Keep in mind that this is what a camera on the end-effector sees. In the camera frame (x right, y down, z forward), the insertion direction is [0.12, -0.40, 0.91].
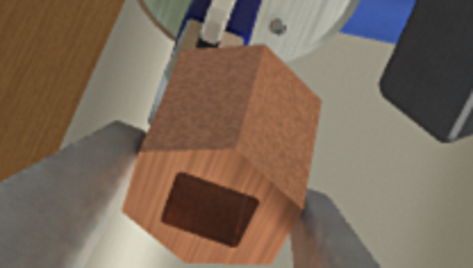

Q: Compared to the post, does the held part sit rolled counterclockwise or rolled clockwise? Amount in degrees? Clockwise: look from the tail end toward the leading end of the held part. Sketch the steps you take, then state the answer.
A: Across its leading end, its midline runs from [172, 79] to [307, 128]
Matched to the post, that would run from [172, 79] to [307, 128]
So it's rolled about 0°
=> 0°

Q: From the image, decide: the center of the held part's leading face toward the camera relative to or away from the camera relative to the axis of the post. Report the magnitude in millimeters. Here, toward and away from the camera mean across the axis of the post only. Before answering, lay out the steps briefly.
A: Leading end at [240, 104], post at [185, 112]
Gap along the axis ≈ 3.2 mm
Pushed straight on, it lands at [242, 95]
Its miss has a component of 33.6 px toward the camera
Scale that way ≈ 4.63 px/mm
Offset = 33.6 / 4.63 = 7.3 mm
=> toward, 7.3 mm

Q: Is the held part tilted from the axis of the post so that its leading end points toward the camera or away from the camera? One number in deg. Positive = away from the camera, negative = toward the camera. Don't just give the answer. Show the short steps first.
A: If it were straight, the held part would be seen about 32° from end-on
It's seen about 42° from end-on
Its tail end leans 42 - 32 = 10° away from the camera, so its leading end points toward the camera
=> -10

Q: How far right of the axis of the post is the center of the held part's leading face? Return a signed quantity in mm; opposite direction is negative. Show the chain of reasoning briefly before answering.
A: Leading end at [240, 104], post at [185, 112]
Gap along the axis ≈ 3.2 mm
Pushed straight on, it lands at [242, 95]
Its miss has a component of 48.9 px right
Scale that way ≈ 5.5 px/mm
Offset = 48.9 / 5.5 = 8.9 mm
=> 8.9

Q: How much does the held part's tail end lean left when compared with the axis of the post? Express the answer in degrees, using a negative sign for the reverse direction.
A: 1

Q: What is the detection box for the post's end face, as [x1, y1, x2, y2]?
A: [151, 79, 221, 144]

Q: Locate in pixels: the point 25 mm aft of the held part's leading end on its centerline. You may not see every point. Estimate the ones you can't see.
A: [209, 207]

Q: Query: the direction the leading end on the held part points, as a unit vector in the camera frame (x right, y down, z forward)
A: [0.17, -0.54, 0.83]
